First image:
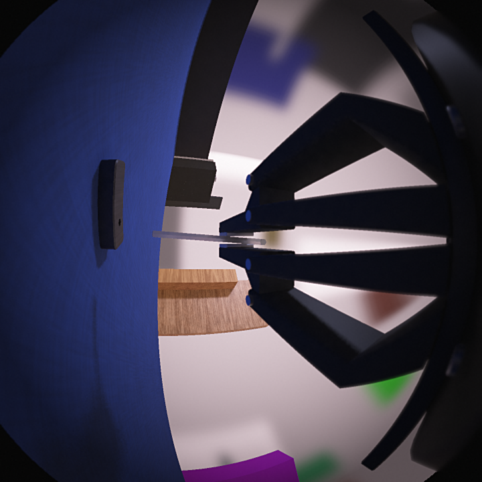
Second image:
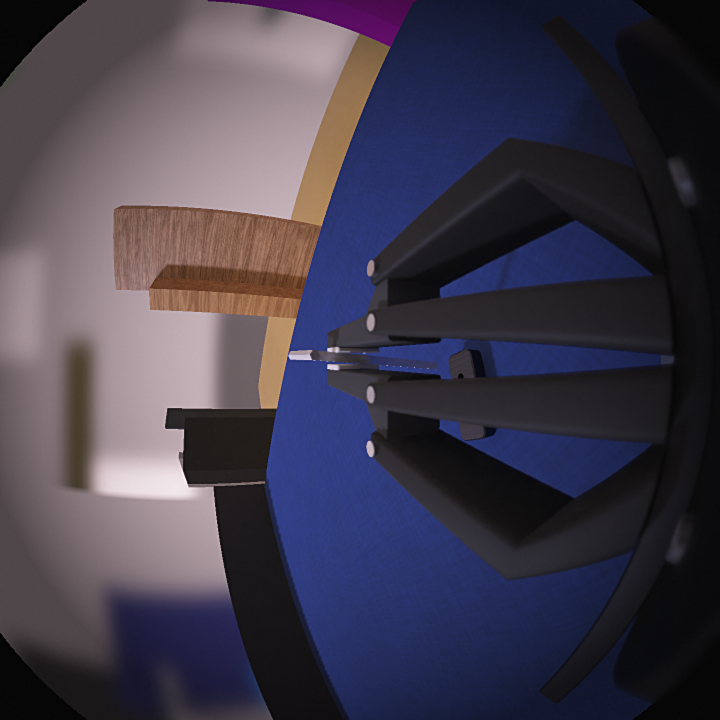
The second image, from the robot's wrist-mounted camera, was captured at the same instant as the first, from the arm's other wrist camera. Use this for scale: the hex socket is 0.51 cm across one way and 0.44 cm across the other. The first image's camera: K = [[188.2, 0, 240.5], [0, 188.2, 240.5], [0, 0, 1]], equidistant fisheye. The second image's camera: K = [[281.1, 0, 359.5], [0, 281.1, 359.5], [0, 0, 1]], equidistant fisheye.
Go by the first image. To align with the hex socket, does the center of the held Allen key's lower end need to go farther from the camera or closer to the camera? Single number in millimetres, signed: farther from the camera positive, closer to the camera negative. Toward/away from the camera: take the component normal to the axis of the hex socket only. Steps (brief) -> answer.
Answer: The first image: tip at (152, 233), hex socket at (119, 222)
The second image: tip at (435, 365), hex socket at (460, 377)
Let g be the gap along the axis, d the offset away from the first image's camera, and s the offset downward in the first image
s ≈ 6.3 mm
In the first image it looks 20.8 mm out along the axis: 0.95 g + 0.3 d - 0.01 s = 20.8
In the second image it looks 13.7 mm out along the axis: 0.66 g + 0.75 d = 13.7
Solving: g = 22.4 mm, d = -1.5 mm
Final answer: +1.5
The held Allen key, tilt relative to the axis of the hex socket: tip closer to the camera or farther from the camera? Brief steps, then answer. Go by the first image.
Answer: Tip at (152, 233)
50 mm back along its center line: (232, 239)
If it were straight, that would be at (231, 236)
The difference has a component of 1.9 px closer to the camera
At about 0.46 px/mm, that's 1.9 / 0.46 = 4.1 mm
Its tail end leans asin(4.1 / 50) = 5° that way, so its tip points farther from the camera
Final answer: Farther
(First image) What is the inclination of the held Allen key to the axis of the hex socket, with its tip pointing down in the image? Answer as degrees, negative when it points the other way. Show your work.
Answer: Tip at (152, 233)
50 mm back along its center line: (232, 239)
If it were straight, that would be at (231, 236)
The difference has a component of 2.6 px down in the image
At about 1.57 px/mm, that's 2.6 / 1.57 = 1.7 mm
Its tail end leans asin(1.7 / 50) = 2° that way, so its tip points up in the image
Final answer: -2
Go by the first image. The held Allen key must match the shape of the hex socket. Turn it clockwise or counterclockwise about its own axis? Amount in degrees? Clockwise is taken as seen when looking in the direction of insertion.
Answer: Can't tell exactly from this view: somewhere between 9° counterclockwise and 51° counterclockwise. A closer look or another angle would help.
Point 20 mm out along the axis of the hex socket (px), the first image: (149, 223)
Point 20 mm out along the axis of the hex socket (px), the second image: (436, 377)
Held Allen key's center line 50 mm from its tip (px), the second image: (355, 358)
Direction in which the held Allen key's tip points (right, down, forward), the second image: [0.84, 0.07, 0.54]
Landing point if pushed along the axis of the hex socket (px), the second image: (462, 366)
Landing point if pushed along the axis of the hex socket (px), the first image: (118, 232)
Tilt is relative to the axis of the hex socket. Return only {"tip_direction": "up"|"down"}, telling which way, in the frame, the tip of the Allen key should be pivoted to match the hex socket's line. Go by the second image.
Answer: {"tip_direction": "up"}
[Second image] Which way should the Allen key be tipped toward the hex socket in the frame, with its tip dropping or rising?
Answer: rising
